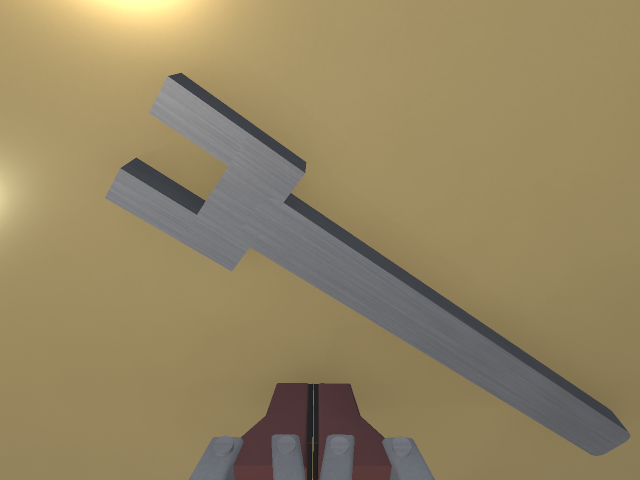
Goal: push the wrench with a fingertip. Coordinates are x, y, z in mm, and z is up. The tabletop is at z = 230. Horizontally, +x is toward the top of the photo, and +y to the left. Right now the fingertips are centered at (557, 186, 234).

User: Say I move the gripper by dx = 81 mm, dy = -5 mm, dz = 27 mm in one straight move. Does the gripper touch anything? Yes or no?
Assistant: No

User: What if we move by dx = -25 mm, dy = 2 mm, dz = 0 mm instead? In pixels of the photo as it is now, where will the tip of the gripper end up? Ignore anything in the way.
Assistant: (309, 457)
